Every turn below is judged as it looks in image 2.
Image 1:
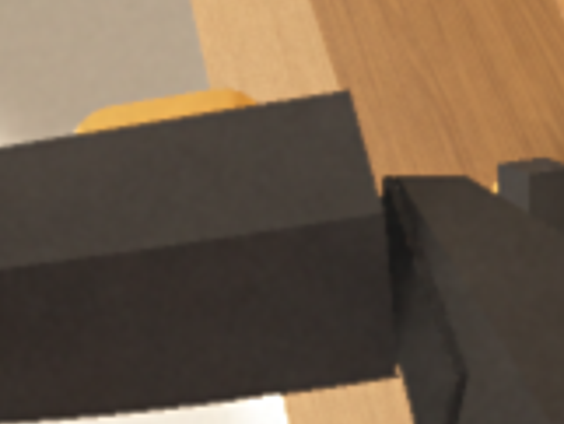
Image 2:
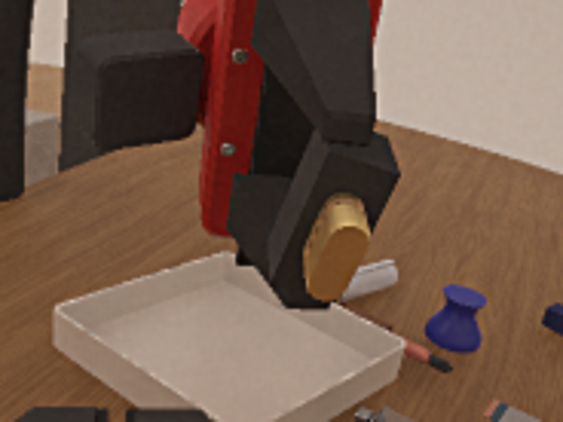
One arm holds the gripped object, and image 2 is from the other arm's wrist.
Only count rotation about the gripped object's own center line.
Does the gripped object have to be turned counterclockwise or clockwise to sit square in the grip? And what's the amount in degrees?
11.1° counterclockwise
